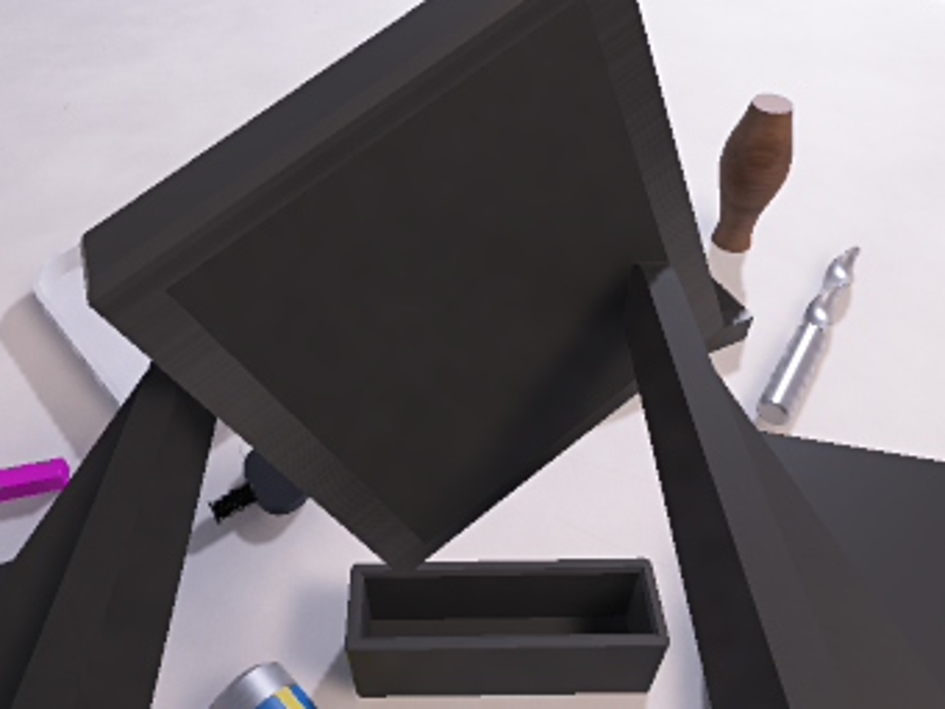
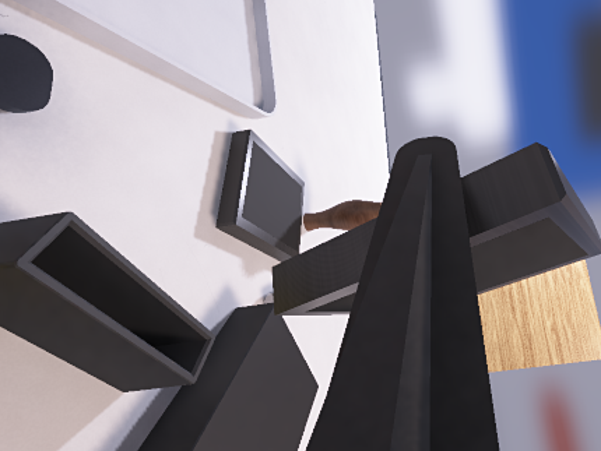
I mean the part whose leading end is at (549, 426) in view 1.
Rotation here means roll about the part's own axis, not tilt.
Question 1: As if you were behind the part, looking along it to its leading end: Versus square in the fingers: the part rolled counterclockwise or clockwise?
Counterclockwise
